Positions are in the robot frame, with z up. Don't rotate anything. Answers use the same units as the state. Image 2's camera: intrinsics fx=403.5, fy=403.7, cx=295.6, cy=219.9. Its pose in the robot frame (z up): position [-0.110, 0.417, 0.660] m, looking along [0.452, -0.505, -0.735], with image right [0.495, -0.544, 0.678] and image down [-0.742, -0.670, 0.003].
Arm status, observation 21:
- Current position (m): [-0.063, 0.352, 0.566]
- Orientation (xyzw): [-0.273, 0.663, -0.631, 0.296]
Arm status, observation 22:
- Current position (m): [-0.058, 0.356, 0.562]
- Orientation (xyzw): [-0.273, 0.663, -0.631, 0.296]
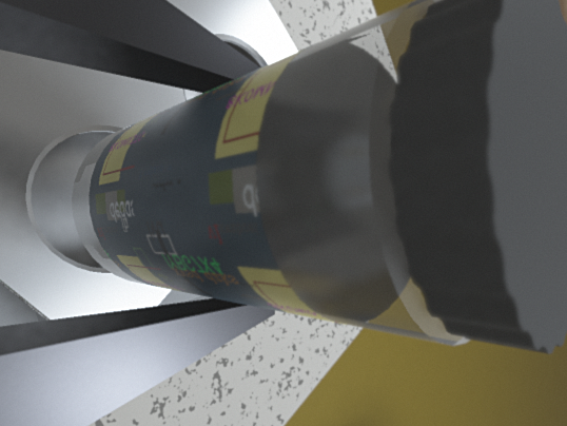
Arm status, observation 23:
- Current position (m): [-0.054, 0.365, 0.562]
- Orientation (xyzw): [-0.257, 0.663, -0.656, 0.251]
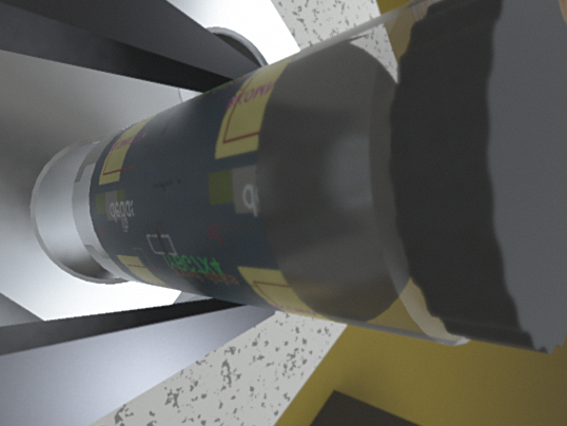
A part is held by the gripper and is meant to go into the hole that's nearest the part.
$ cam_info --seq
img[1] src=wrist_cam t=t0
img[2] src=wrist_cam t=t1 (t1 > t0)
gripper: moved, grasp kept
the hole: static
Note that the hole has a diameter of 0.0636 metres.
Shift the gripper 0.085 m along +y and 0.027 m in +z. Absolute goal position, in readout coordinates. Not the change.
[-0.054, 0.450, 0.589]
